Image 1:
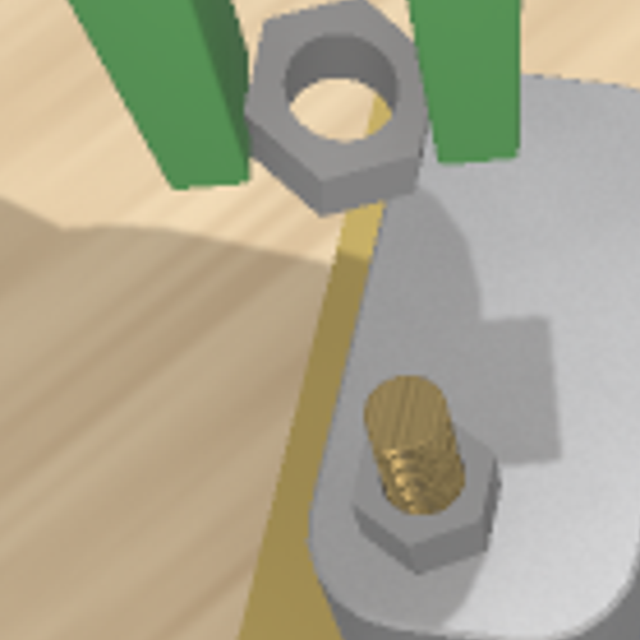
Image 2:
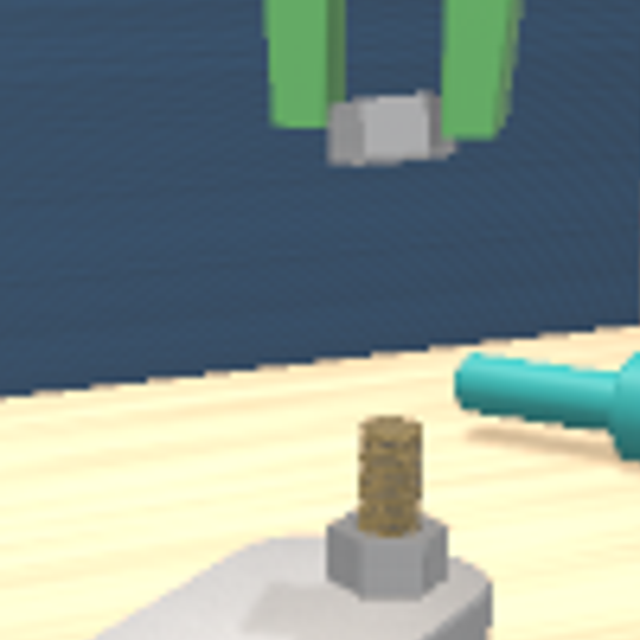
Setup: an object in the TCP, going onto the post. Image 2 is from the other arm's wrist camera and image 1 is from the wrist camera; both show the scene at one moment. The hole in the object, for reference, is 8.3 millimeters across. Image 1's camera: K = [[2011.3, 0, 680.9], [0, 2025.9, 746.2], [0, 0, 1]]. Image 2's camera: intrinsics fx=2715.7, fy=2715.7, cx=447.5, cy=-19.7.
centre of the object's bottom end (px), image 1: (340, 129)
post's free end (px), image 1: (405, 410)
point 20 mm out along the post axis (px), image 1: (371, 283)
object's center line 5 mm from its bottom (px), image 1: (341, 98)
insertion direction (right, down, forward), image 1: [0.01, 0.36, 0.93]
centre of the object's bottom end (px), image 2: (394, 159)
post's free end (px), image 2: (391, 425)
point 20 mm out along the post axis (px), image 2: (397, 261)
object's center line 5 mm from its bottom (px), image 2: (390, 116)
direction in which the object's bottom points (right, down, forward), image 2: [0.09, 0.99, -0.12]
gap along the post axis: 33 mm
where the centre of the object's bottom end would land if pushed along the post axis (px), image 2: (385, 436)
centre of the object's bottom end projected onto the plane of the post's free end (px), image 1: (401, 364)
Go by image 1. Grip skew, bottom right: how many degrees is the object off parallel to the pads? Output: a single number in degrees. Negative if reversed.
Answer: -9
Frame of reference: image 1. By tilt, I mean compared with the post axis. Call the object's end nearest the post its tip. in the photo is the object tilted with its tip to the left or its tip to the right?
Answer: left
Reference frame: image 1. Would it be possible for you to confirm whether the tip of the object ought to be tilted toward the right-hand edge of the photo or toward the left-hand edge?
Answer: It ought to be tilted toward the right-hand edge.
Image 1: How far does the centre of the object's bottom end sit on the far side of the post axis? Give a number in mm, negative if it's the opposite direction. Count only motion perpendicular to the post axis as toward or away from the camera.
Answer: 5
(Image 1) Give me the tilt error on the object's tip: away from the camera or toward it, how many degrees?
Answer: Away from the camera, 14°
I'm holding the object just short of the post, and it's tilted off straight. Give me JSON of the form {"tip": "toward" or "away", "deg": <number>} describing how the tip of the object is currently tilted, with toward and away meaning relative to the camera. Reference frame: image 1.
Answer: {"tip": "away", "deg": 14}
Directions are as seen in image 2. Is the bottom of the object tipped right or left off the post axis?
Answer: right
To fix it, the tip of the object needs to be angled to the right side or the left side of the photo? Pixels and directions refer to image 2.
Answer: It needs to be angled to the left side.
